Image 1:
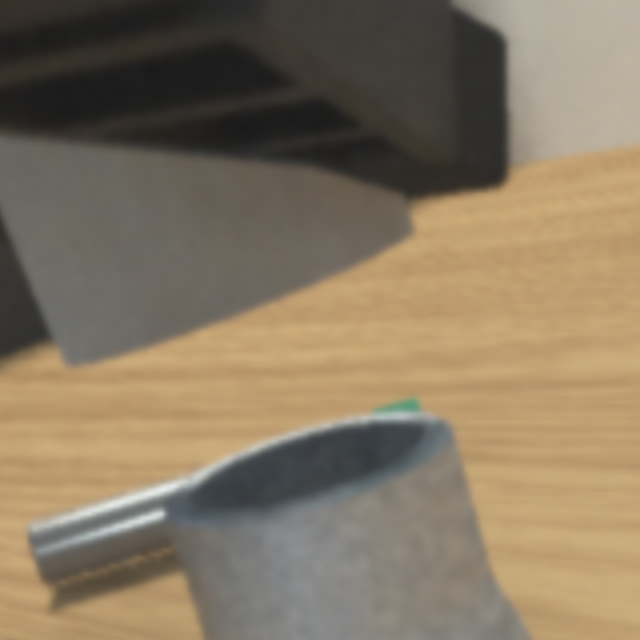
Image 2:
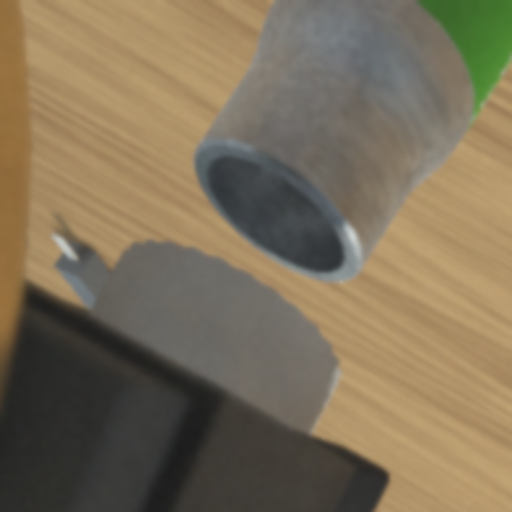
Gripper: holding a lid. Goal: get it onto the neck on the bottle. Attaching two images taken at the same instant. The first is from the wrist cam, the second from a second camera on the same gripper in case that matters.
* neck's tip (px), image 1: (306, 462)
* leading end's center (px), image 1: (240, 296)
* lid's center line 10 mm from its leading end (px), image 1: (195, 183)
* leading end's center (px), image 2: (231, 322)
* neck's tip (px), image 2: (275, 217)
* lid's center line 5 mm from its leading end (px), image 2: (213, 355)
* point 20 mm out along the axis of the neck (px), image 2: (193, 344)
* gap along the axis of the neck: 14.9 mm
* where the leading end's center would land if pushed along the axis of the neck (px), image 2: (292, 227)
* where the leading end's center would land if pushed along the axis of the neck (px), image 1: (290, 461)
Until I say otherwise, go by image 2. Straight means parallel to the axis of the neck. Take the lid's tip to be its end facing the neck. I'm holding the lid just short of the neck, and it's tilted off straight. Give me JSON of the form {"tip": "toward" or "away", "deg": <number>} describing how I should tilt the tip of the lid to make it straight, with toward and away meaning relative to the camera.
{"tip": "toward", "deg": 3}
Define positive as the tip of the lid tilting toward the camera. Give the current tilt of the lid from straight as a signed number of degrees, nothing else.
-3
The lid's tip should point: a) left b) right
b
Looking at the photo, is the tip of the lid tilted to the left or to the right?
To the left.
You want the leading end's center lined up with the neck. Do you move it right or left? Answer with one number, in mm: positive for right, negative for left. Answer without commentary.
-2.4
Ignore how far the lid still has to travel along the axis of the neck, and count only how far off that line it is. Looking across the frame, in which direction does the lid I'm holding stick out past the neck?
To the right.
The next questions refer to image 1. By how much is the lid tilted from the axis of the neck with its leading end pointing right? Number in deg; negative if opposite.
5
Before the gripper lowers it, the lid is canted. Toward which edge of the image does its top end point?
Left
